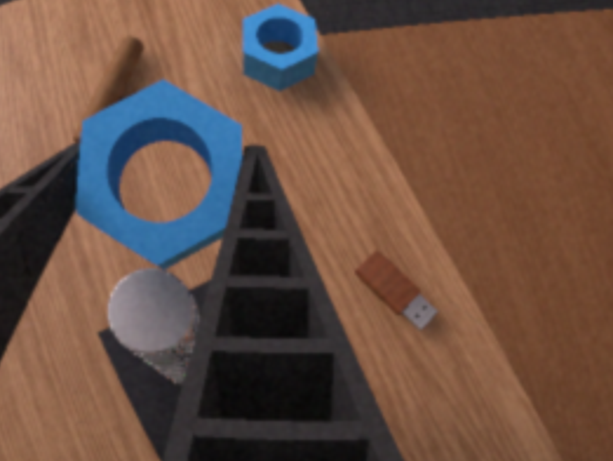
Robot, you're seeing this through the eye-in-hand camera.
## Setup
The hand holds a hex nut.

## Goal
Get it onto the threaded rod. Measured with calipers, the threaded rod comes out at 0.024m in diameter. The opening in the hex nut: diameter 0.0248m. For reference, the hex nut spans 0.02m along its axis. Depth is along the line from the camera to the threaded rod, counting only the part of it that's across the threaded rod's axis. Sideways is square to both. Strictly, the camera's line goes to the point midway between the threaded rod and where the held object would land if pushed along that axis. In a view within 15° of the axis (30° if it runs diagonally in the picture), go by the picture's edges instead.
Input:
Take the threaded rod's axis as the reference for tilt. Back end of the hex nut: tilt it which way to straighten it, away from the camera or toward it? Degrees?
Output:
Away from the camera, 13°
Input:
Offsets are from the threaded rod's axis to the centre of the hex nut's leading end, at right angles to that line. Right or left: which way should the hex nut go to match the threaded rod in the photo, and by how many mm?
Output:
Left, 17.2 mm
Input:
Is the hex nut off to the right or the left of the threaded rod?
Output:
It's off to the right.
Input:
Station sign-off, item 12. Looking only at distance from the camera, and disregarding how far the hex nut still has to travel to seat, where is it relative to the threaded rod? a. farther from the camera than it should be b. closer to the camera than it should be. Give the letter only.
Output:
a
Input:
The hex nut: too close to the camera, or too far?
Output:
Too far
